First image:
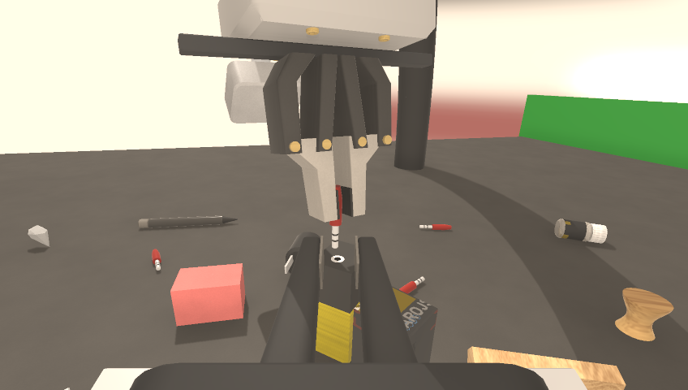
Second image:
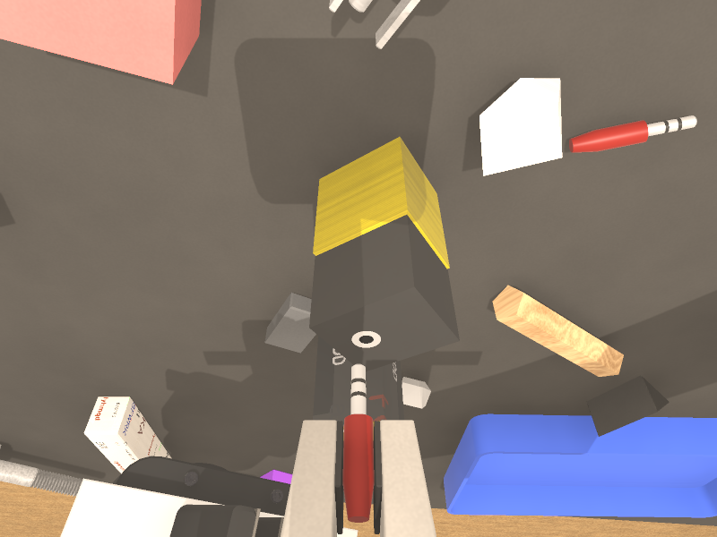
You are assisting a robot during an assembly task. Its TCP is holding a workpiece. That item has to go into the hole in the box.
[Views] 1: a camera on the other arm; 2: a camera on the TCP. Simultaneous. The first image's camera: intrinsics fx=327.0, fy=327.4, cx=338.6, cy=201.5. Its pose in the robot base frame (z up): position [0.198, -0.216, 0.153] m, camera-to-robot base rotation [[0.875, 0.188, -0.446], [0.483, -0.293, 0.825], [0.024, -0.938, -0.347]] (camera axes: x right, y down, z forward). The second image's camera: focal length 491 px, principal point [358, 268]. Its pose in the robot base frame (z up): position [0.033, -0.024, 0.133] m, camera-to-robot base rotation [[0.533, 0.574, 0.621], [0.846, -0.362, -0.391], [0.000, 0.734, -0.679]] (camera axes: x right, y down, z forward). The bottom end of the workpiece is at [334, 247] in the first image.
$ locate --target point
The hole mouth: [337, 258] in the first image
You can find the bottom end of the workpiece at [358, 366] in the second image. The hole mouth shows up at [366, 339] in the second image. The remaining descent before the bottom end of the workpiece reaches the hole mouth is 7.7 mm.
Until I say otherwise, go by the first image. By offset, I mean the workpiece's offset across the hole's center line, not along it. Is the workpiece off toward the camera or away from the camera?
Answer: toward the camera
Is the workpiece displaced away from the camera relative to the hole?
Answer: No
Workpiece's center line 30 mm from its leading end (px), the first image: [336, 194]
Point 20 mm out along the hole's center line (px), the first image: [338, 225]
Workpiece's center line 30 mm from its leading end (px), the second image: [358, 494]
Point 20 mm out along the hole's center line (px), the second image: [367, 412]
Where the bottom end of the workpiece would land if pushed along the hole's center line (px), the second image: [358, 340]
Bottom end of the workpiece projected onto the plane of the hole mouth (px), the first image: [334, 260]
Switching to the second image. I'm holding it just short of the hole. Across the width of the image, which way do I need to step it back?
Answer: To the right.
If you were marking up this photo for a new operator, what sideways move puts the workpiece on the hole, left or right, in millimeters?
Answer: Right, 2.0 mm
